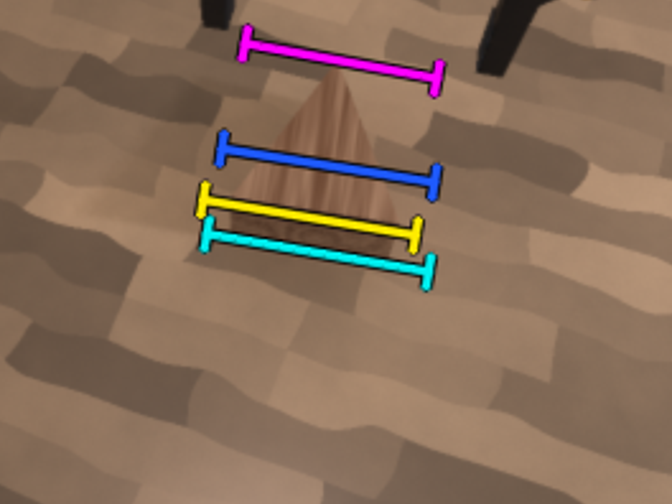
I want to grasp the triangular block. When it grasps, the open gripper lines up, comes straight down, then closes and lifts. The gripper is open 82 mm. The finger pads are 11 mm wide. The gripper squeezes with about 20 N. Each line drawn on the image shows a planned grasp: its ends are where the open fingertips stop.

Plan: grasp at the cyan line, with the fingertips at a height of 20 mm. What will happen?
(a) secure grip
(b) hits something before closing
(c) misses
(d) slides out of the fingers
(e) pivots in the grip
c
